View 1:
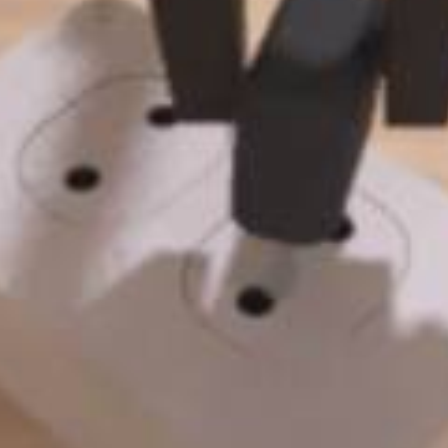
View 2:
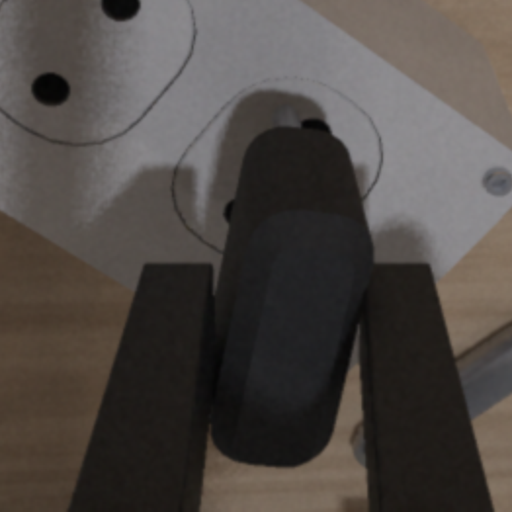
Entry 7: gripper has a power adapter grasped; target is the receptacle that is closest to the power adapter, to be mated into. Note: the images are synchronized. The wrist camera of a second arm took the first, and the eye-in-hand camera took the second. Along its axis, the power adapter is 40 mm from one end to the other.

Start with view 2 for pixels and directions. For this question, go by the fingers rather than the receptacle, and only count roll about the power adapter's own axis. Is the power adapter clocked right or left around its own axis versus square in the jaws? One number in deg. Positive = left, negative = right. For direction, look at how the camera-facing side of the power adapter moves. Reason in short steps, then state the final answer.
Across its tip, its midline runs from (261, 167) to (286, 170)
Square in the fingers, that would run from (260, 169) to (286, 168)
So it's rolled about 12° right
Answer: -12

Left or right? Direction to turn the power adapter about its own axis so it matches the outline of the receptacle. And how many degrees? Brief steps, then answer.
Across its tip, its midline runs from (261, 167) to (286, 170)
Matched to the receptacle, that would run from (263, 162) to (283, 175)
So it's rolled about 27° left
Answer: right, 27 degrees

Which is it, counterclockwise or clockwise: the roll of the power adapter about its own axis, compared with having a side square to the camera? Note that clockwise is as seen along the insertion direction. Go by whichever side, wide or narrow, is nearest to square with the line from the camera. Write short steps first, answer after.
Across its tip, its midline runs from (261, 167) to (286, 170)
Square to the camera, that would run from (260, 170) to (286, 167)
So it's rolled about 17° clockwise
Answer: clockwise

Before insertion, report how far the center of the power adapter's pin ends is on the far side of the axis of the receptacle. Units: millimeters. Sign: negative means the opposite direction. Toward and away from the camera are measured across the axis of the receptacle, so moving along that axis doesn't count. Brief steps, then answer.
View 2: tip at (273, 169), receptacle at (276, 174)
View 1: tip at (294, 248), receptacle at (297, 263)
Let g be the gap along the axis, d the offset away from view 2's camera, and s the offset to the right in view 2
s ≈ -0.5 mm
In view 2 it looks -0.8 mm out along the axis: 0.61 g + 0.79 d = -0.8
In view 1 it looks 2.4 mm out along the axis: 0.63 g - 0.78 d - 0.04 s = 2.4
Solving: g = 1.3 mm, d = -2.0 mm
Answer: -2.0

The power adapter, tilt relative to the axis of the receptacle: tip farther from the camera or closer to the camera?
farther

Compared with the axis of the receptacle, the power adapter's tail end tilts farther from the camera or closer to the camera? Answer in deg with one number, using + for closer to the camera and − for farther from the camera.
6

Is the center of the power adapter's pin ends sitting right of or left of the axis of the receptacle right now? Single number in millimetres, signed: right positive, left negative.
-0.5

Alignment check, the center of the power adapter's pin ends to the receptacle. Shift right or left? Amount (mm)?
right, 0.5 mm

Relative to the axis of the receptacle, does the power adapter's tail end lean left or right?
right

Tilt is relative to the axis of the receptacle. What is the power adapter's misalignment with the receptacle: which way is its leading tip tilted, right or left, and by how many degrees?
Left, 4 degrees
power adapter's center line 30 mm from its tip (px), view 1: (313, 92)
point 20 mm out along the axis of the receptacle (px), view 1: (298, 174)
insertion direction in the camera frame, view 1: [0.01, 0.61, 0.80]
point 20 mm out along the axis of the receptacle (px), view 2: (275, 266)
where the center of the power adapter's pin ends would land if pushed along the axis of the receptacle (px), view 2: (273, 163)
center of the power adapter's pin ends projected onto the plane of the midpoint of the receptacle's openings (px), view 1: (294, 253)

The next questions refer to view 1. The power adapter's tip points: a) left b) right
a

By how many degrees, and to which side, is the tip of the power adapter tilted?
4° to the left
